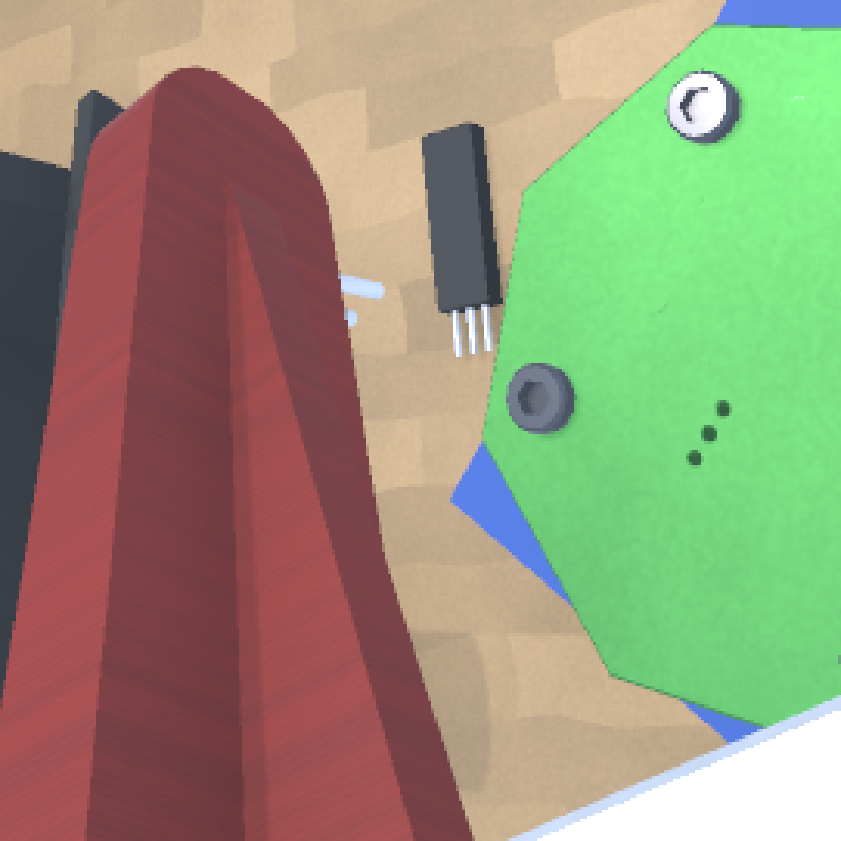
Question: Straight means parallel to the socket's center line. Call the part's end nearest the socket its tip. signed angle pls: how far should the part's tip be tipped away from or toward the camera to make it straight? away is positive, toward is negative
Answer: +1.7°
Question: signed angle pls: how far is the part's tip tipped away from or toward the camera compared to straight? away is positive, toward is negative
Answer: -1.7°
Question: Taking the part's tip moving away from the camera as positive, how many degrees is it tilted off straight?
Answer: -1.7°
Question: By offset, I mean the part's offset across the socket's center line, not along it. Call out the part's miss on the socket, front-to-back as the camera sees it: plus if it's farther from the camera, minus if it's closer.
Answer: -2.7 mm
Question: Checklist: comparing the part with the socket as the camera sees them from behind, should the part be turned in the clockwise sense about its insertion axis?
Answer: No
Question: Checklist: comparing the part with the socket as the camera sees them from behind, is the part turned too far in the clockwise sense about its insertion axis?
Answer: Yes
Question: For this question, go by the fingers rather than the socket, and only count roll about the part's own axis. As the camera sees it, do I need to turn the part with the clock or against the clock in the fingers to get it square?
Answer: with
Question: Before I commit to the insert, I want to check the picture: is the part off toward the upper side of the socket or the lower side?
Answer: It's off toward the upper side in the picture.
